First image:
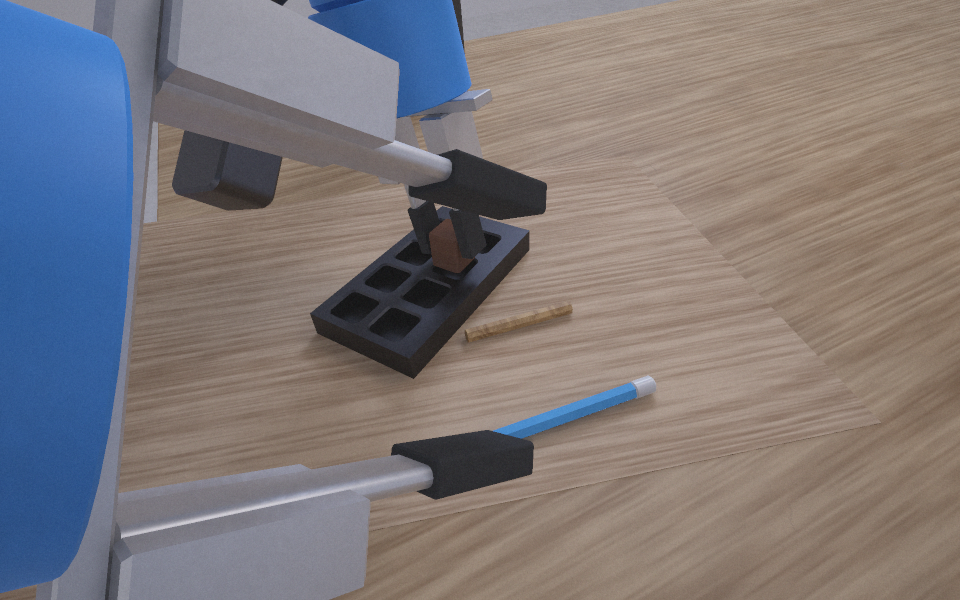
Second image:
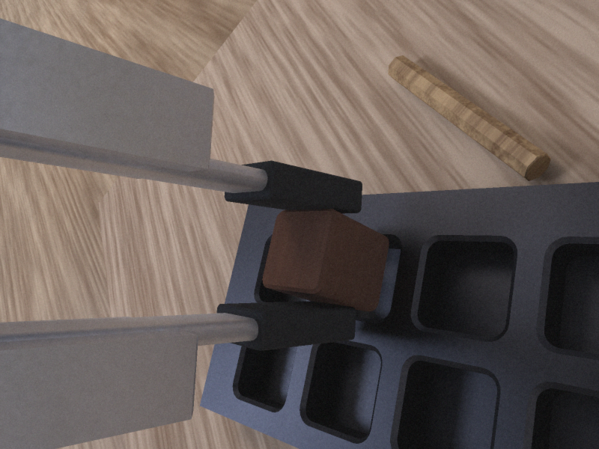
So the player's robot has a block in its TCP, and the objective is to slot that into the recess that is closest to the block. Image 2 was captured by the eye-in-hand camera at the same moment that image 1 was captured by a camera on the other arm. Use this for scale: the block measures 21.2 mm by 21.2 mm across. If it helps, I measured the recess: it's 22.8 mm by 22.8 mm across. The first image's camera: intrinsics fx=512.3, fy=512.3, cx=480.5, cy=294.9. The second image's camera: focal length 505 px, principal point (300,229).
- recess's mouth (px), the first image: (454,264)
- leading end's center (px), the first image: (454,261)
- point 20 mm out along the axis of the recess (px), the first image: (451,239)
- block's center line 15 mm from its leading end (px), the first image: (452,242)
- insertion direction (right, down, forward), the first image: [0.06, 0.76, 0.65]
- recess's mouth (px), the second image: (359,276)
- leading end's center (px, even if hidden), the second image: (354,271)
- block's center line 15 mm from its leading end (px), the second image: (320,258)
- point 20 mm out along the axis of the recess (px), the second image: (314,258)
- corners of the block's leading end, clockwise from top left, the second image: (334,238), (389,239), (376,309), (321,302)
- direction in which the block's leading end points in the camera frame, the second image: [0.67, 0.29, 0.68]
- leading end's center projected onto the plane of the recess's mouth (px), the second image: (361,274)
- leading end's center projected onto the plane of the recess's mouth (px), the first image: (454,265)
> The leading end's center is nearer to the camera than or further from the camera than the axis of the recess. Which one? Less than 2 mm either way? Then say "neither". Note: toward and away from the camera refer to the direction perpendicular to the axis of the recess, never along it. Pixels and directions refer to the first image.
neither
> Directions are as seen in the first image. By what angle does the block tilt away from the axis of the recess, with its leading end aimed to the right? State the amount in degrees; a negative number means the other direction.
0
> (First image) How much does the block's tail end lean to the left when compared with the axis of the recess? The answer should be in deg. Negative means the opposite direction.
0
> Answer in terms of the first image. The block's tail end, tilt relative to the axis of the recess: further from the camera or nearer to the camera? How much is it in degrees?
0°
